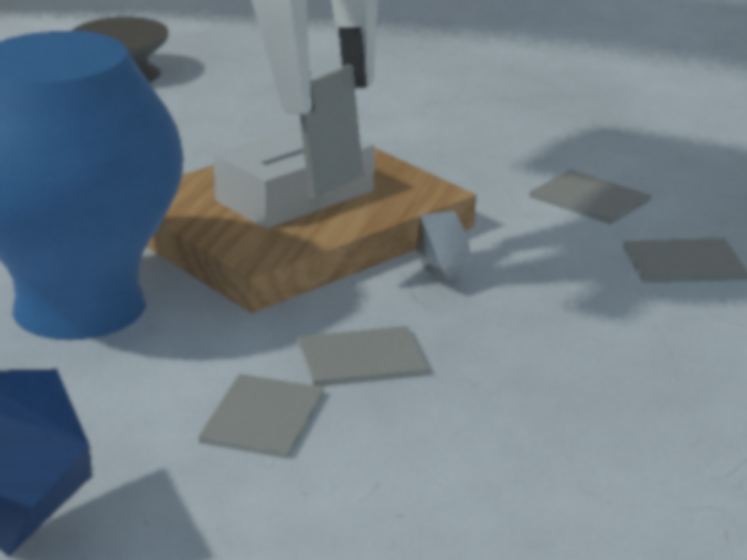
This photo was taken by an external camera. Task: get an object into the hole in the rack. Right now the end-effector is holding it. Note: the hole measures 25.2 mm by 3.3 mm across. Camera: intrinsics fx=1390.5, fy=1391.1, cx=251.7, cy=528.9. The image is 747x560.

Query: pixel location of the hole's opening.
x=295, y=153
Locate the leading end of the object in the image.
x=337, y=187
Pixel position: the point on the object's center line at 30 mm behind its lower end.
x=325, y=82
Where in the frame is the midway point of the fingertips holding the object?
x=329, y=99
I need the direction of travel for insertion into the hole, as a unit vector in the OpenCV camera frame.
[0.02, 0.79, 0.61]
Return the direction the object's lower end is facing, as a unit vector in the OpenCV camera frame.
[0.14, 0.87, 0.48]
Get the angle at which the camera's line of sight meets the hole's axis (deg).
67°
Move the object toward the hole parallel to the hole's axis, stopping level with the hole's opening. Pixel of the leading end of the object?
x=337, y=195
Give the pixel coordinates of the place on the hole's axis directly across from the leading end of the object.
x=295, y=146
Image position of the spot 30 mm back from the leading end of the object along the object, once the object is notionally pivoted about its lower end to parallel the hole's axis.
x=338, y=86
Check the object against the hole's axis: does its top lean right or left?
Left
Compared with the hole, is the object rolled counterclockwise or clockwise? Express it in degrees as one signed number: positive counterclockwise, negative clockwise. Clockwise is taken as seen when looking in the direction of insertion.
14
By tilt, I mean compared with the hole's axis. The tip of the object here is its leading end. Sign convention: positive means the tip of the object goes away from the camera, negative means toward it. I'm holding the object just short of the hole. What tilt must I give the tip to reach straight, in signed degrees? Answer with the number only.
9
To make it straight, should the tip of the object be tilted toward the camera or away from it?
The tip should be tilted 9° away from the camera.
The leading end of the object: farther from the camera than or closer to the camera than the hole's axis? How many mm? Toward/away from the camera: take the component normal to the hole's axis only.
Closer, 31 mm
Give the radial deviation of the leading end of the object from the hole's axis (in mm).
33 mm
